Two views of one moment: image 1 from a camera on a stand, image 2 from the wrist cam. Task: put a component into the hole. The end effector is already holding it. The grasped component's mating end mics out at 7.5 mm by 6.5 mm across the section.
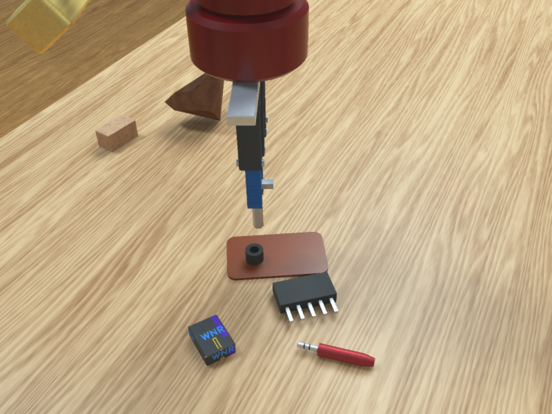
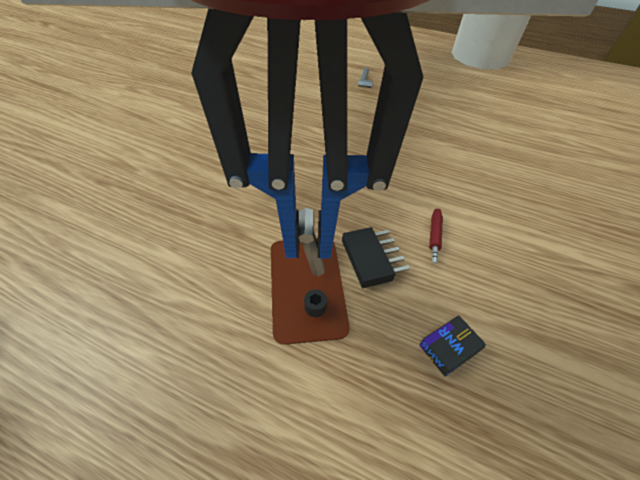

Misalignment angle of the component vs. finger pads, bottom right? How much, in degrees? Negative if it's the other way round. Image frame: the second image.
11
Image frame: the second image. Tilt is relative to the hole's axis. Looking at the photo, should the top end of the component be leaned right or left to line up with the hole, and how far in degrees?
Right, 11°
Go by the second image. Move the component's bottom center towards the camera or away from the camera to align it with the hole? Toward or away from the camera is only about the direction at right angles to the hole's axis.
towards
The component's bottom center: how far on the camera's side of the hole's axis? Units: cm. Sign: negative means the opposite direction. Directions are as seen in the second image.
-0.40
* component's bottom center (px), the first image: [258, 226]
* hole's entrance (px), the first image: [254, 249]
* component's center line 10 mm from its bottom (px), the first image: [257, 214]
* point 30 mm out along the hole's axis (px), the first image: [252, 219]
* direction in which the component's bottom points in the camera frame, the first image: [0.03, 0.87, 0.49]
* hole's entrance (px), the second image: [315, 299]
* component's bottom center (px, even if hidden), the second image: [318, 270]
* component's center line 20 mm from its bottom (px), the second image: [311, 249]
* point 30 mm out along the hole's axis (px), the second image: [316, 271]
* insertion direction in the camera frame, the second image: [-0.01, 0.62, 0.79]
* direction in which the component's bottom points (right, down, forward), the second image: [0.17, 0.59, 0.79]
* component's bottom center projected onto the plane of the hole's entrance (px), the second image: [317, 293]
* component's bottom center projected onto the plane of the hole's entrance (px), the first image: [259, 250]
